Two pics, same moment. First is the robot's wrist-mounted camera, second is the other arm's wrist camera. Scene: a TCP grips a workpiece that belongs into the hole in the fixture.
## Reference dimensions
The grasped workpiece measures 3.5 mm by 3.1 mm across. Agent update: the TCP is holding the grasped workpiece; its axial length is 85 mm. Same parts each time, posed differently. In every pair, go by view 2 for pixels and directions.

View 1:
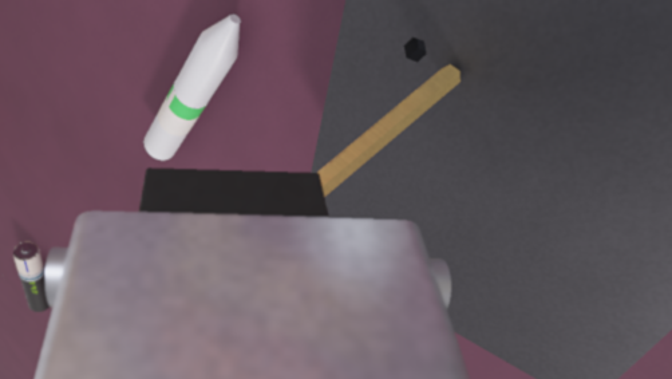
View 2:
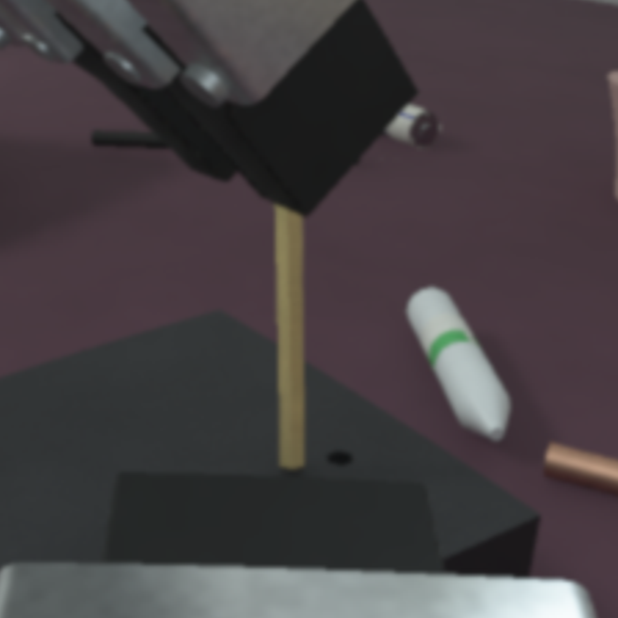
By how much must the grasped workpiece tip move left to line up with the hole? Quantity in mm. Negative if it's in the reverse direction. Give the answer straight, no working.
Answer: -6.2
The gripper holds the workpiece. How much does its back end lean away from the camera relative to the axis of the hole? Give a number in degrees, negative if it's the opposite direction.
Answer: 16
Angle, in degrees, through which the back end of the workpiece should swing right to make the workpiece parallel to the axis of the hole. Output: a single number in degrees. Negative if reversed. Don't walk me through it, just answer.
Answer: 2

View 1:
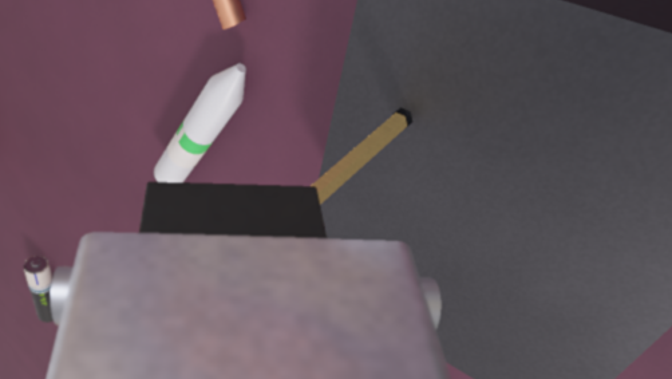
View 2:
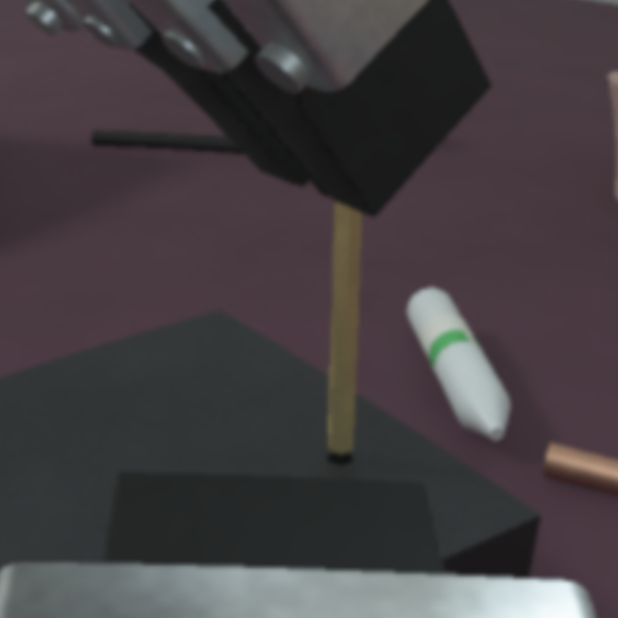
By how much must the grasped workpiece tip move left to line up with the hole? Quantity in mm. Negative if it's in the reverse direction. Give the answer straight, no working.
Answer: 0.0
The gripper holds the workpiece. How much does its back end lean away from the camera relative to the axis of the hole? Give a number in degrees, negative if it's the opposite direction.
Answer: 0
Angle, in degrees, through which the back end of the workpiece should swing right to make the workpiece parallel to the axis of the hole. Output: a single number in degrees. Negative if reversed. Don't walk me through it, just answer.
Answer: 0
